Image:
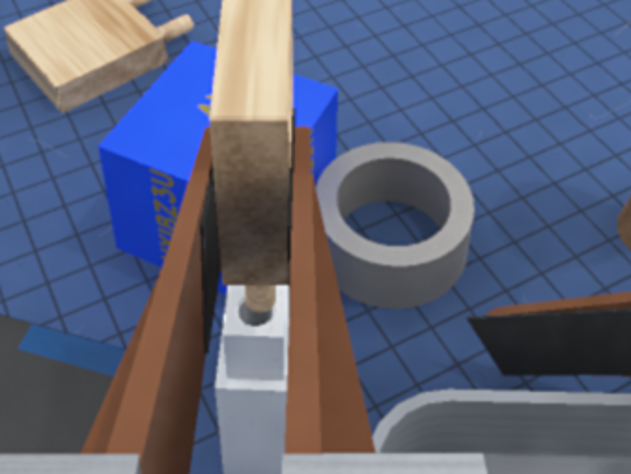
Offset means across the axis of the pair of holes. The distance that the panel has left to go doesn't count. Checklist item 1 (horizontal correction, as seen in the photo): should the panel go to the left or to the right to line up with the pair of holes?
Left
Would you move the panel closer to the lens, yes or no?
No
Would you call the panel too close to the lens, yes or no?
Yes
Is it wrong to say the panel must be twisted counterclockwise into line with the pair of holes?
Yes
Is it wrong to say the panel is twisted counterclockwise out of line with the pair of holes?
No
